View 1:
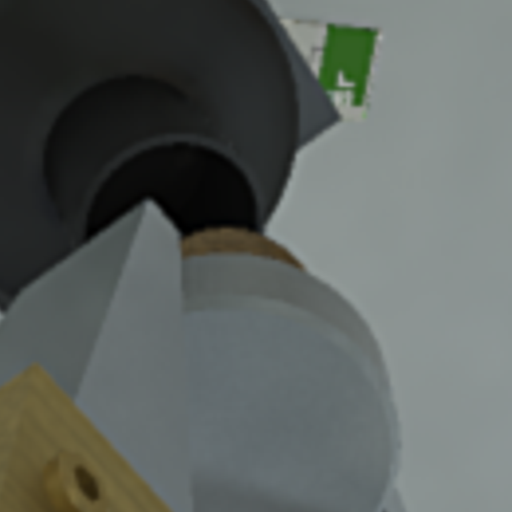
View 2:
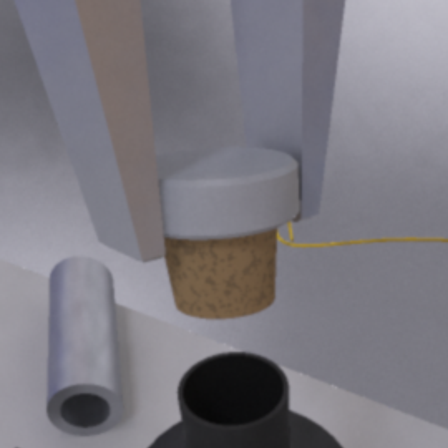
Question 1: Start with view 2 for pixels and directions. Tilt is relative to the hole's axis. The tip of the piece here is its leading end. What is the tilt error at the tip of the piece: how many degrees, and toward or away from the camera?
17° toward the camera
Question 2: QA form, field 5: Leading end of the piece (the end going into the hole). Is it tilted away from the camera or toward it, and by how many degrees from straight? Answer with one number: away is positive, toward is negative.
-17°
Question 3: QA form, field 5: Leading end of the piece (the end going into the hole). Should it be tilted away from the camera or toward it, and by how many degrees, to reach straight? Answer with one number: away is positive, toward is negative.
17°
